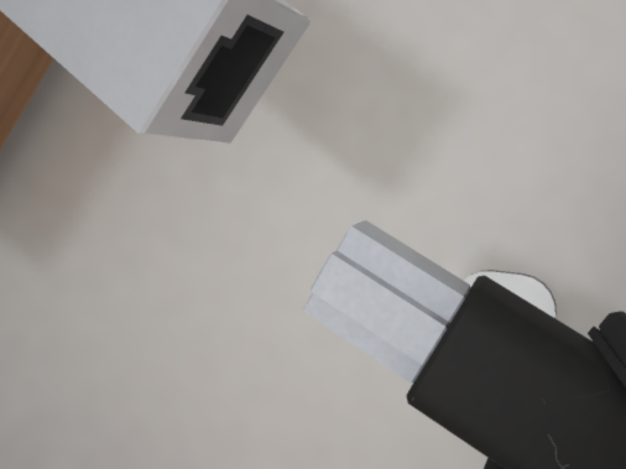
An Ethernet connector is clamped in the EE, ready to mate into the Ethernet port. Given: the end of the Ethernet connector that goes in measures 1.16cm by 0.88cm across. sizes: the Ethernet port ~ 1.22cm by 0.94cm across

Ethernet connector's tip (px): x=333, y=263
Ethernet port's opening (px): x=234, y=73
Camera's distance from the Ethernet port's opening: 8.7 cm
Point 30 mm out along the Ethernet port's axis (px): x=428, y=229
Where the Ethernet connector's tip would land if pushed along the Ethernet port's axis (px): x=202, y=150
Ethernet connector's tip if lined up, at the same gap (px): x=377, y=189
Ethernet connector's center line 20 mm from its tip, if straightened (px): x=467, y=379
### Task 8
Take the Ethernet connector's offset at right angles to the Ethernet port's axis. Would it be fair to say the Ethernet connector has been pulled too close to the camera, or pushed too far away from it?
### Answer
pushed
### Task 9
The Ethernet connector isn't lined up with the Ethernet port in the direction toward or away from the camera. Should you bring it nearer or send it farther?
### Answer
Nearer
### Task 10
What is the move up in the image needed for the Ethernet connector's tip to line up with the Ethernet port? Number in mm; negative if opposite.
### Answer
10
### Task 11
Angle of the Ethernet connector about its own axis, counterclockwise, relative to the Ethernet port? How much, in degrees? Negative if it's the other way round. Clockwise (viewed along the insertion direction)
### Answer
0
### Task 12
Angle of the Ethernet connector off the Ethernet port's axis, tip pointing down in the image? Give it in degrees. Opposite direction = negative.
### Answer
8
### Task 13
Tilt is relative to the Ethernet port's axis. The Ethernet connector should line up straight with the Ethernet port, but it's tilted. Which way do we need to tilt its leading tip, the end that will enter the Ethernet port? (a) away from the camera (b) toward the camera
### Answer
a
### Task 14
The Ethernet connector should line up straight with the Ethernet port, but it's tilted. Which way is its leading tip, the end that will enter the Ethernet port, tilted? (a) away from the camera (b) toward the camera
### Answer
b
